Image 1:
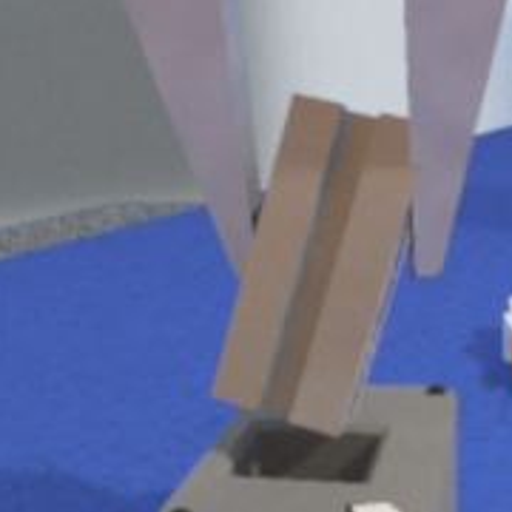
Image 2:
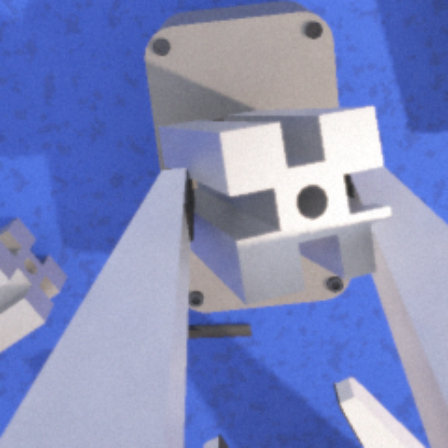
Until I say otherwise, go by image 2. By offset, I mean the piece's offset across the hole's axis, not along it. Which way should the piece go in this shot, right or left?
It should go right.

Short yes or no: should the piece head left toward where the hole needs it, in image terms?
No

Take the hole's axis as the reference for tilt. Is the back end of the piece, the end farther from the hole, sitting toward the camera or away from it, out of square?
Toward the camera

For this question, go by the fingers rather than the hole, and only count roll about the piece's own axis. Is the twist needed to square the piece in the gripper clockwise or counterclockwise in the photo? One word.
clockwise

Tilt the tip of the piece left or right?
Right

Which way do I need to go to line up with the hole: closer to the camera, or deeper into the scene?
Deeper into the scene.
